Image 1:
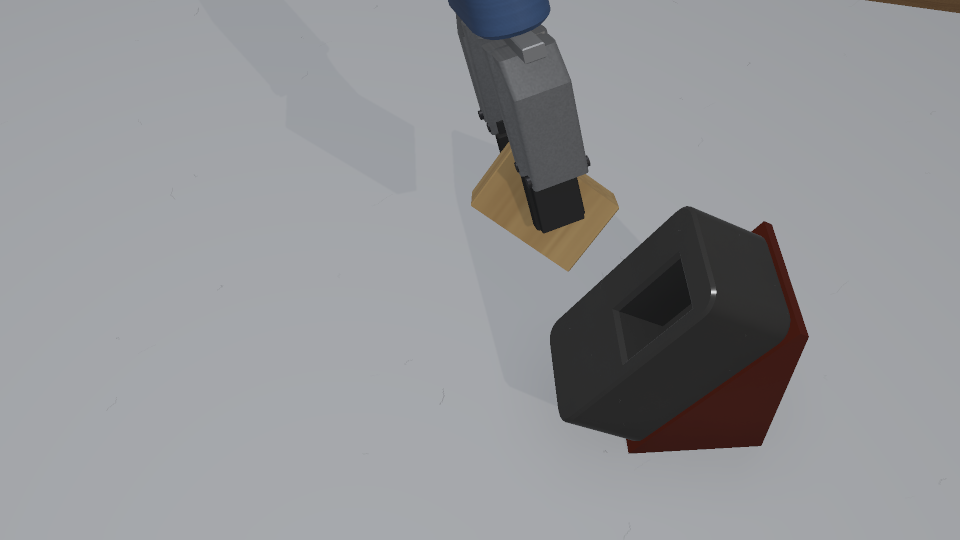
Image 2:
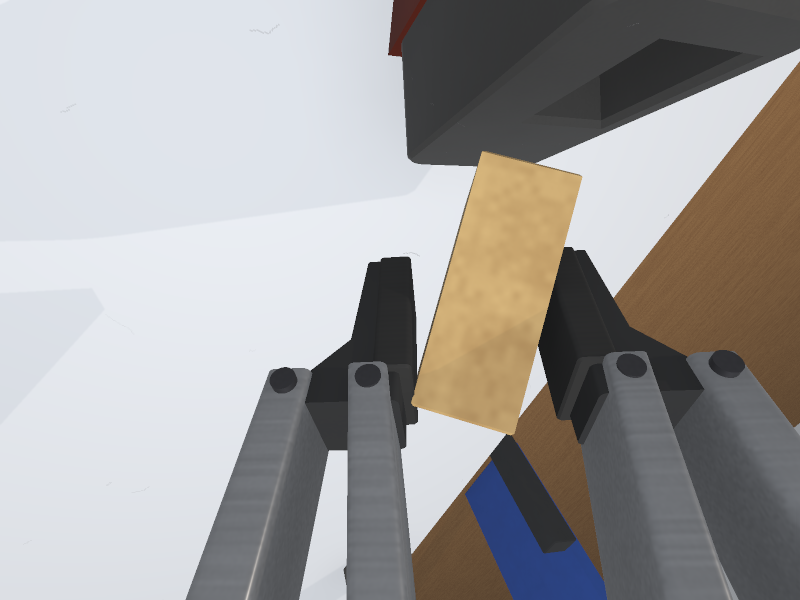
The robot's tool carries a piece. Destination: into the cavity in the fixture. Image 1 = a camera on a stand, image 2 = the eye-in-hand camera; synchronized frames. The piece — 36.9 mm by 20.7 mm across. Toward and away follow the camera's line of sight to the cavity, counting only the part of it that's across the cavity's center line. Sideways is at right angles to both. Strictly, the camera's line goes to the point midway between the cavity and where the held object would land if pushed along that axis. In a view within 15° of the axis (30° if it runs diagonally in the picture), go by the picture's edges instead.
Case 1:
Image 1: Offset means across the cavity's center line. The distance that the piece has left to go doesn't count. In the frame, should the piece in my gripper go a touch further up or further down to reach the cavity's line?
down
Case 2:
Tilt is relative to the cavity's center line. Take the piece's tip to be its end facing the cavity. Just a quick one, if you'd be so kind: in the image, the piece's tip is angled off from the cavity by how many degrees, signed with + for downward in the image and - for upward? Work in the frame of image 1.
+14°
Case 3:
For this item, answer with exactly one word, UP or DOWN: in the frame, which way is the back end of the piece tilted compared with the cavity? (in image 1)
UP
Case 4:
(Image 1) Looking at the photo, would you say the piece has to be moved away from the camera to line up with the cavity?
No
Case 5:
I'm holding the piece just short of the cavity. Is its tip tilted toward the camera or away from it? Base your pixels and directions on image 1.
Toward the camera.
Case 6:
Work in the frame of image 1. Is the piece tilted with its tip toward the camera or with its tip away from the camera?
It's tilted 15° with its tip toward the camera.
